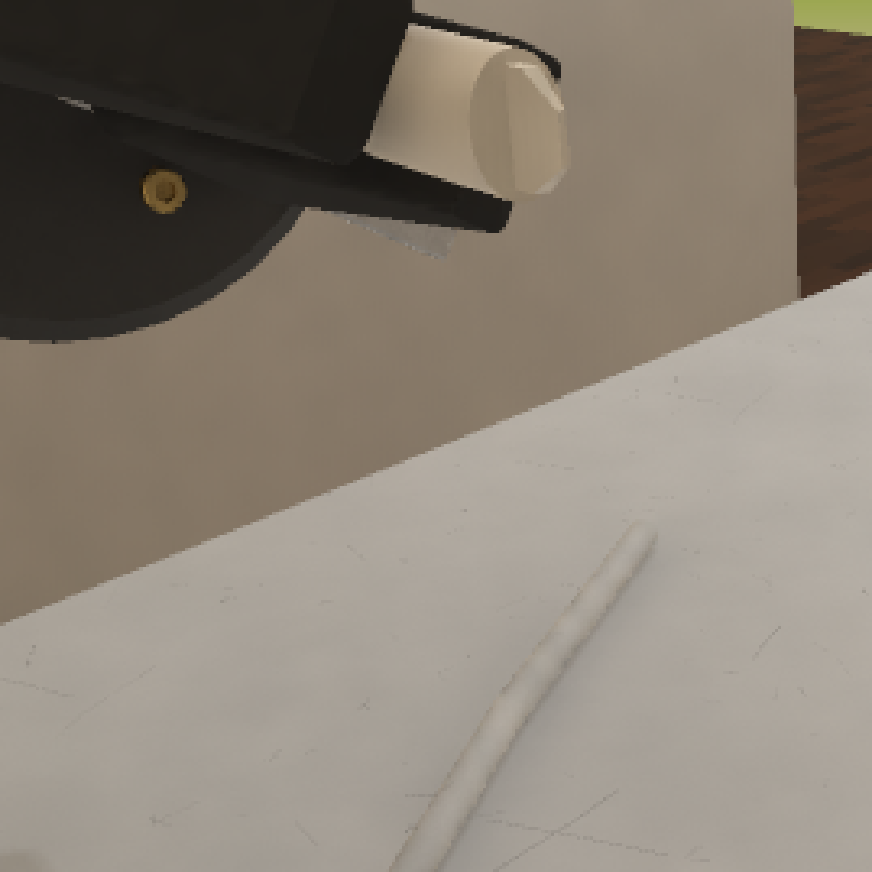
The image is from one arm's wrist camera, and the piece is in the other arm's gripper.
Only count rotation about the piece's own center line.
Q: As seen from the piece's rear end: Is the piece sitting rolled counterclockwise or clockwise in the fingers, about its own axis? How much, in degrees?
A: Clockwise, 30 degrees
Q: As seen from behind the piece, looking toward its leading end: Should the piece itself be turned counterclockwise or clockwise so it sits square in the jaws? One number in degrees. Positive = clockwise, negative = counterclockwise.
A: -30
